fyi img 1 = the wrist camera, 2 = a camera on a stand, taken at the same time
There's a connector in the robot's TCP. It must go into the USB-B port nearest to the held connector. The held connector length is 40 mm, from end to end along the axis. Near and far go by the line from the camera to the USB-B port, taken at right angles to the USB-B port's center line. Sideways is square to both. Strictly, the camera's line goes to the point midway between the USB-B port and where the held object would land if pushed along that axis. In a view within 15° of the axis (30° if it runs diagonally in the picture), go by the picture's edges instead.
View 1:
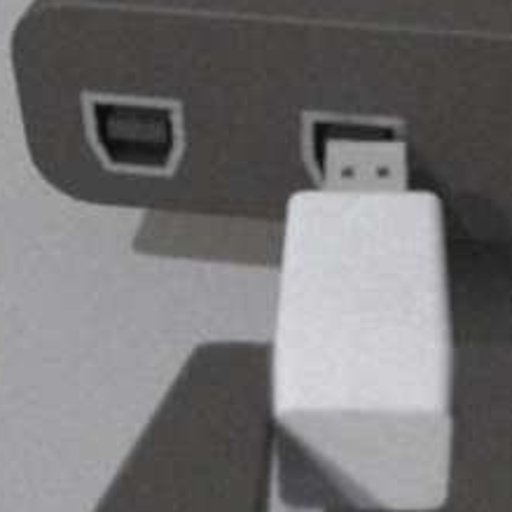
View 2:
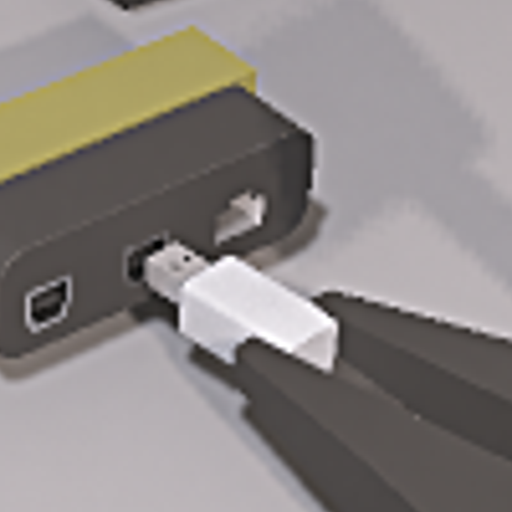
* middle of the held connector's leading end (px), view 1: [365, 169]
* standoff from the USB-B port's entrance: 2.1 mm
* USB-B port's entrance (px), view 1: [352, 154]
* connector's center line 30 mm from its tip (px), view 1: [363, 372]
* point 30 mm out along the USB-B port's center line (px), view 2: [246, 339]
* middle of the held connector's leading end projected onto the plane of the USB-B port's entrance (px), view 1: [368, 157]

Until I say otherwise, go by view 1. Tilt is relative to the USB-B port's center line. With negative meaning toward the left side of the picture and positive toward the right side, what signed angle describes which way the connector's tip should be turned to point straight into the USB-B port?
+7°

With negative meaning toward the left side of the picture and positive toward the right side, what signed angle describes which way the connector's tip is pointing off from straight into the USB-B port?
-7°
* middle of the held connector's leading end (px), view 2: [158, 264]
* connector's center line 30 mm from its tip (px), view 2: [273, 335]
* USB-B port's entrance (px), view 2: [145, 261]

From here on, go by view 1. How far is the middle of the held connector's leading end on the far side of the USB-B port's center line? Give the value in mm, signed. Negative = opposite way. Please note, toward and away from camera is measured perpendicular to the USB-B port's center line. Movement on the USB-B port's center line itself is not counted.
0.0
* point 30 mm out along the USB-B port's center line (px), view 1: [306, 348]
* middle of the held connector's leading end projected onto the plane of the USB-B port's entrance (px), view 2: [152, 259]

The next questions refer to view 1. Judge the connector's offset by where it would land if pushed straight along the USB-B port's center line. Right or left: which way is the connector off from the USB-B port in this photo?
It's off to the right.

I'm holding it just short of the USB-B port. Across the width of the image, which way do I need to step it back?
To the left.
